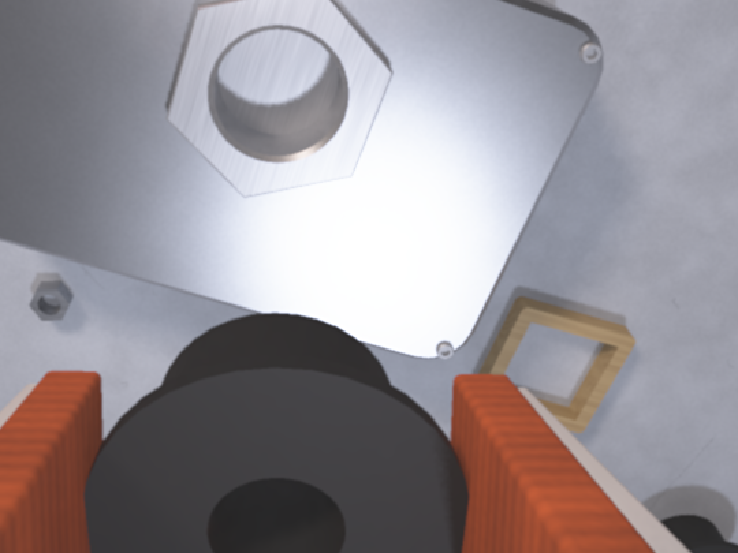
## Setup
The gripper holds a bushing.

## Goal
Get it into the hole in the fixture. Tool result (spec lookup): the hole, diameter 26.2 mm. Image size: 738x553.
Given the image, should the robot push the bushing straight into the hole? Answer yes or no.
No. Shift the bushing 11 mm nearer to the camera. Then slide it straight in.
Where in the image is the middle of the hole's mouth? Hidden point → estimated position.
[278, 96]
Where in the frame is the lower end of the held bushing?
[276, 415]
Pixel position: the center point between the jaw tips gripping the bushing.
[276, 468]
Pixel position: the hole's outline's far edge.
[278, 157]
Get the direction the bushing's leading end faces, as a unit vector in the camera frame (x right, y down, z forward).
[0.00, -0.41, 0.91]
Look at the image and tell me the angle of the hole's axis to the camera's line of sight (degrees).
15 deg
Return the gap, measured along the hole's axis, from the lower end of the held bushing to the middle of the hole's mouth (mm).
89 mm
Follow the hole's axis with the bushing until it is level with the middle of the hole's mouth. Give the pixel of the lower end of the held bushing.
[276, 148]
